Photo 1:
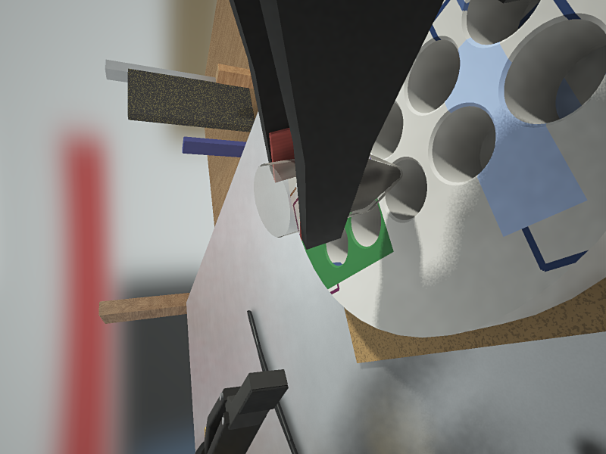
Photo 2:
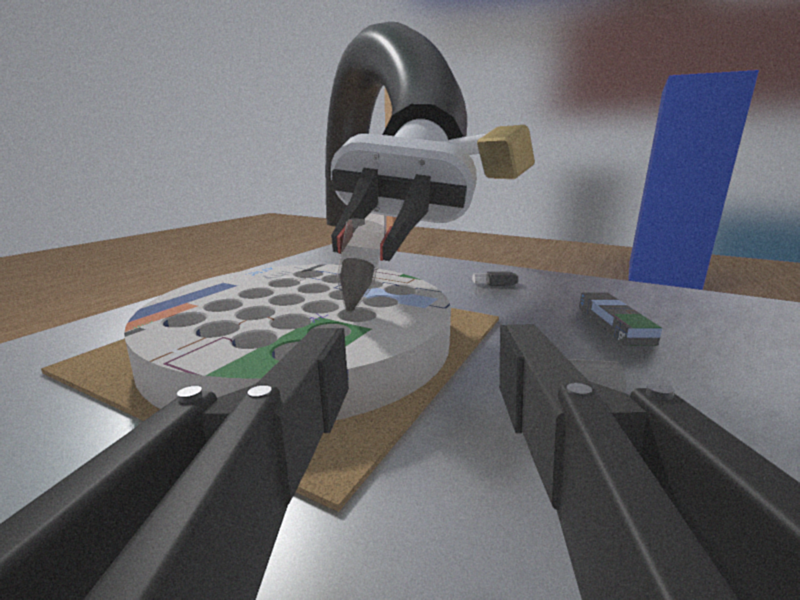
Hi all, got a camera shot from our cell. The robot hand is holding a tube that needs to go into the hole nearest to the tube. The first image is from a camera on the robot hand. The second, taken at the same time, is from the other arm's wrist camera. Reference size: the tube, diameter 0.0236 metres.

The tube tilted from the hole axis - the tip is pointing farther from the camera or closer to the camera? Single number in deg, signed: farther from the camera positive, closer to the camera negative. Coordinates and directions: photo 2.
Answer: 8
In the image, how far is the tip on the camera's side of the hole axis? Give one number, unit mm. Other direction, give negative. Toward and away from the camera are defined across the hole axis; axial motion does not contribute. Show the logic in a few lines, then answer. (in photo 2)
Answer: Photo 2: tip at [349, 310], hole at [357, 314]
Photo 1: tip at [397, 173], hole at [402, 190]
Let g be the gap along the axis, d the offset away from photo 2's camera, and s the offset to the right in photo 2
s ≈ -5.3 mm
In photo 2 it looks 2.6 mm out along the axis: 0.93 g + 0.36 d = 2.6
In photo 1 it looks -6.7 mm across the axis (down is positive): -0.91 d + 0.41 s = -6.7
Solving: g = 0.9 mm, d = 5.0 mm
Answer: -5.0
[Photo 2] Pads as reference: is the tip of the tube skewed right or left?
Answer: left
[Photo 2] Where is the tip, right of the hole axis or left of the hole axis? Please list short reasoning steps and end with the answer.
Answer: Tip at [349, 310], hole at [357, 314]
Gap along the axis ≈ 0.9 mm
Pushed straight in, it lands at [349, 311]
Its miss has a component of 8.3 px left
Scale that way ≈ 1.57 px/mm
Offset = 8.3 / 1.57 = 5.3 mm
Answer: left
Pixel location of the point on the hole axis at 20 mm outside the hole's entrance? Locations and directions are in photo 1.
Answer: [360, 188]
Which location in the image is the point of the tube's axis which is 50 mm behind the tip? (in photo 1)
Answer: [291, 196]
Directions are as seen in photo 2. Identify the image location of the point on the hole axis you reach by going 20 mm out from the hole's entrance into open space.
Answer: [357, 284]
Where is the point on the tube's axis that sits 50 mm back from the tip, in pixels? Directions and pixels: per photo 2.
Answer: [364, 237]
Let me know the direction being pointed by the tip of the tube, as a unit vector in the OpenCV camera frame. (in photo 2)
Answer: [-0.23, 0.88, 0.42]
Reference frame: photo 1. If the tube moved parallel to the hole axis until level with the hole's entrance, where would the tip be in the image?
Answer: [398, 173]
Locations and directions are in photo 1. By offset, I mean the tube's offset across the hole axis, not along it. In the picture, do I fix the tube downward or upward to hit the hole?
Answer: Fix it downward in the picture.
